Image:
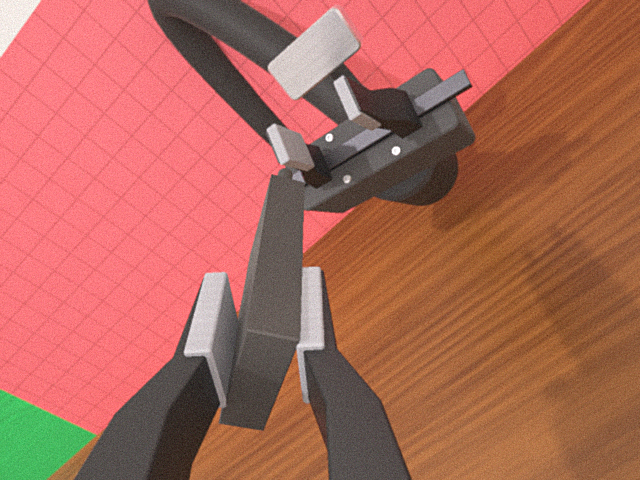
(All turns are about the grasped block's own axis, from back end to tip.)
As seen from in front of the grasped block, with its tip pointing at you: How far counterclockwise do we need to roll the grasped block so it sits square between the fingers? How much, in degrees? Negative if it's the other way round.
-20
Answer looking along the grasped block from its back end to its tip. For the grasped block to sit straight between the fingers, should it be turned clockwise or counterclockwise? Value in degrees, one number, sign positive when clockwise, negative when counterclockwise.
-20
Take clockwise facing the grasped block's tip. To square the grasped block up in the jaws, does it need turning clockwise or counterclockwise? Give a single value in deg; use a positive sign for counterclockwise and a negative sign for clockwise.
-20
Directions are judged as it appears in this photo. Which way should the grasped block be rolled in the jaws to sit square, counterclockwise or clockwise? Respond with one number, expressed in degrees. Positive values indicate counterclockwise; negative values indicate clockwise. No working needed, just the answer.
20
